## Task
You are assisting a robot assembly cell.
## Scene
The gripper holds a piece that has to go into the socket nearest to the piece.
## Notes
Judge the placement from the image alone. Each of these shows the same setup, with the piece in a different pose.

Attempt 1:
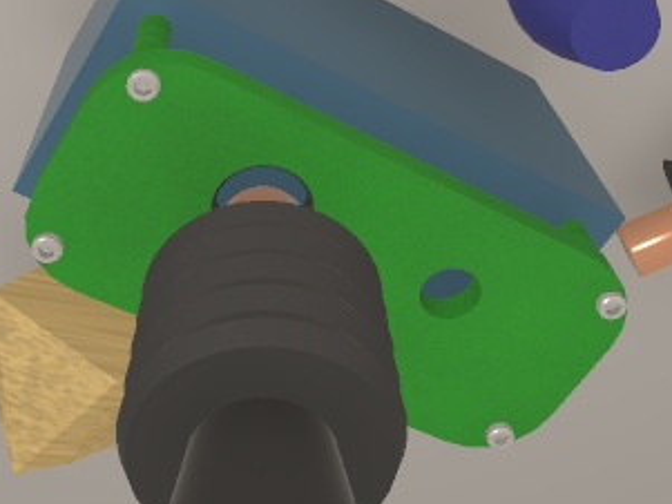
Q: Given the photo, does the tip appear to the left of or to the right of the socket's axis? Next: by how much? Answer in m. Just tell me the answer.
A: 0.0001 m left
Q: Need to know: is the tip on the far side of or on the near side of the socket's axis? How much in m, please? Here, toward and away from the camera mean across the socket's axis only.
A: 0.0000 m
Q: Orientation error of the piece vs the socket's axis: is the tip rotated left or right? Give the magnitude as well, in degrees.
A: 1.6° right
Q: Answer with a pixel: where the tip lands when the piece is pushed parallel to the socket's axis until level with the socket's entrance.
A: [262, 209]

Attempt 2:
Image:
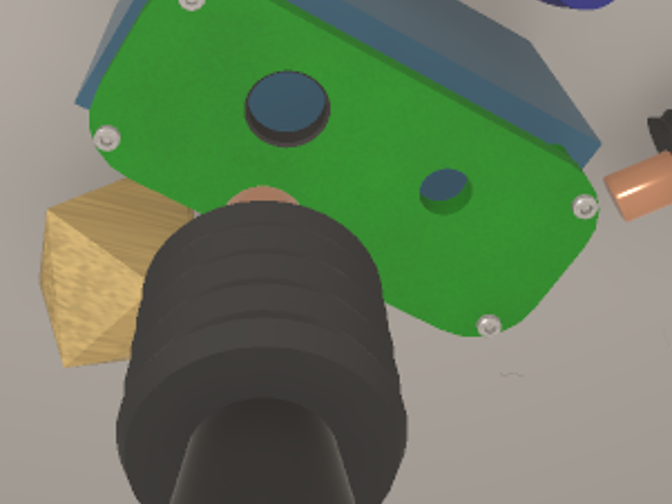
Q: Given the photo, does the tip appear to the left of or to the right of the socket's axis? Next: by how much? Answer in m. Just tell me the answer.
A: 0.0042 m left
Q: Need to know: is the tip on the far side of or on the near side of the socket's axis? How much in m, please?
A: 0.0018 m to the far side
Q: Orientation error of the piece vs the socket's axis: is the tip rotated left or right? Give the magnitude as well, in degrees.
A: 0.0°
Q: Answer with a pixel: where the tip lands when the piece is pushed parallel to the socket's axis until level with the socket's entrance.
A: [262, 120]
